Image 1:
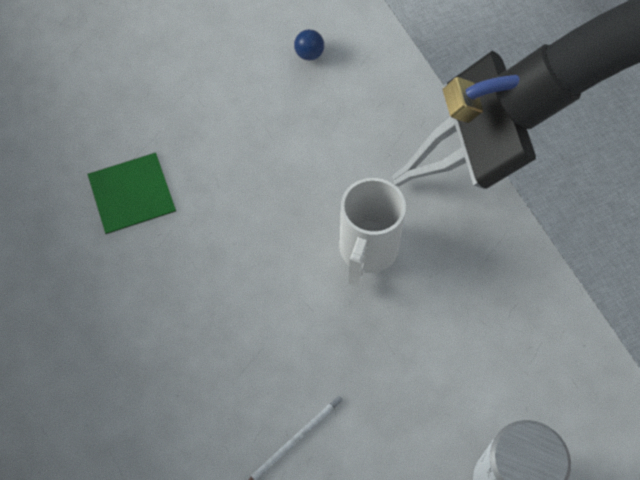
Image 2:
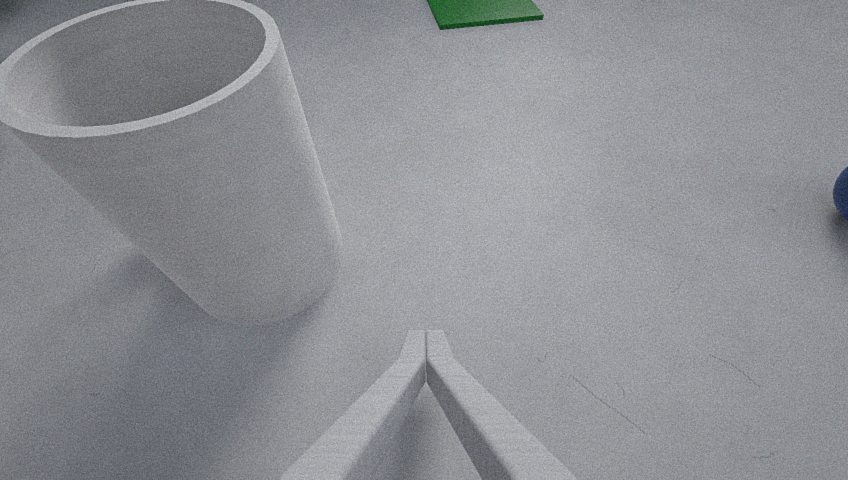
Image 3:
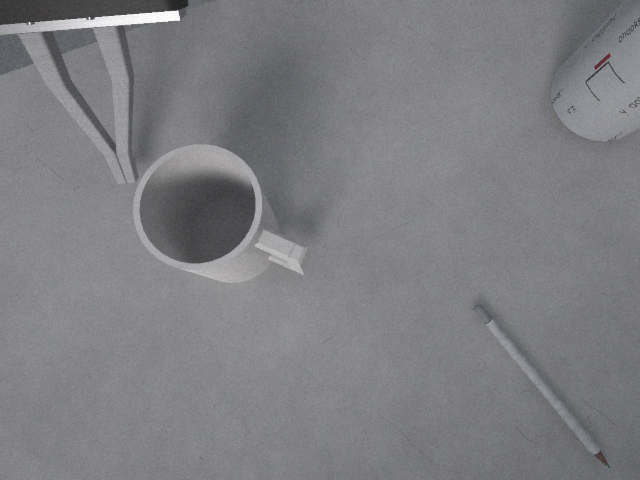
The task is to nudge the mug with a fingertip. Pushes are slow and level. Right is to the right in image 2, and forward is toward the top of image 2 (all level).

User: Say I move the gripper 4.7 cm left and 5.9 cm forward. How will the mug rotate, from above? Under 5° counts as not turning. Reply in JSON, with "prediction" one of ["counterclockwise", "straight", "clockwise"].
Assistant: {"prediction": "counterclockwise"}
